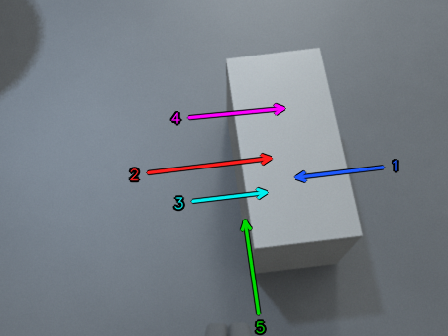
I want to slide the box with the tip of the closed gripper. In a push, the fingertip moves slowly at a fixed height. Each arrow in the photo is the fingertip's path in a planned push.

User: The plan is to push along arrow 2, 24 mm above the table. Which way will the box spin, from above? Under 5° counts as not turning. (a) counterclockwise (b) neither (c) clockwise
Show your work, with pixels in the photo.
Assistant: The push goes from (148, 172) to (270, 158).
In the photo, it goes mostly right.
The center of mass is at (283, 164). Projected to the push's height, it's at (285, 157).
The push's line passes through the center of mass.
Pushing right, through the center of mass, slides it with almost no turn.
Answer: b
